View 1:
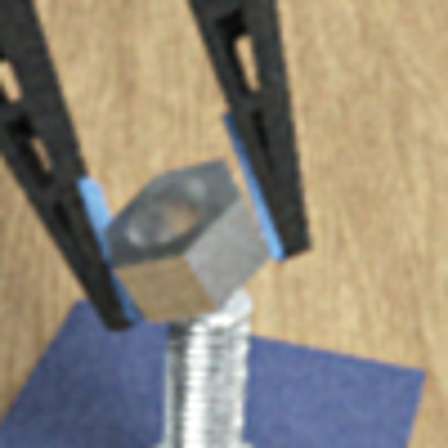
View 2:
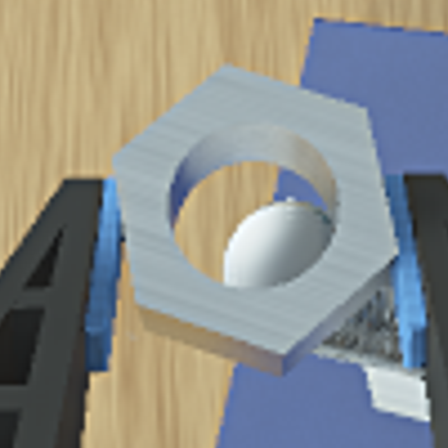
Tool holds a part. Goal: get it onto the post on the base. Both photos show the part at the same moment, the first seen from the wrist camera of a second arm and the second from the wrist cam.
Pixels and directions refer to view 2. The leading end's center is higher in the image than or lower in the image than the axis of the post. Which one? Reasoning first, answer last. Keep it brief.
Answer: Leading end at x=254, y=238, post at x=280, y=270
Gap along the axis ≈ 7.6 mm
Pushed straight on, it lands at x=289, y=249
Its miss has a component of 22.0 px up in the image
Scale that way ≈ 9.33 px/mm
Offset = 22.0 / 9.33 = 2.4 mm
Final answer: higher
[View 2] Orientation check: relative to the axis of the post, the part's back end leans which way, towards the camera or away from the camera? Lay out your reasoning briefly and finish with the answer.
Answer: Leading end at x=254, y=238
10 mm back along its center line: x=253, y=213
If it were straight, that would be at x=204, y=221
The difference has a component of 37.7 px towards the camera
At about 8.47 px/mm, that's 37.7 / 8.47 = 4.5 mm
Its back end leans asin(4.5 / 10) = 27° that way, so its leading end points away from the camera
Final answer: towards
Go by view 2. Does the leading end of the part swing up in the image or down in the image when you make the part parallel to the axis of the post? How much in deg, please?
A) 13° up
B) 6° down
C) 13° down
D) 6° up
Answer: A
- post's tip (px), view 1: x=209, y=297
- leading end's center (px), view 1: x=205, y=269
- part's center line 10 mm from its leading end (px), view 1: x=179, y=227
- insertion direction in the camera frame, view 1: [-0.06, 0.71, 0.70]
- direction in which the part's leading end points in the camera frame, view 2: [0.00, 0.37, 0.93]
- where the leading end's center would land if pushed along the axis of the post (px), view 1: x=203, y=303
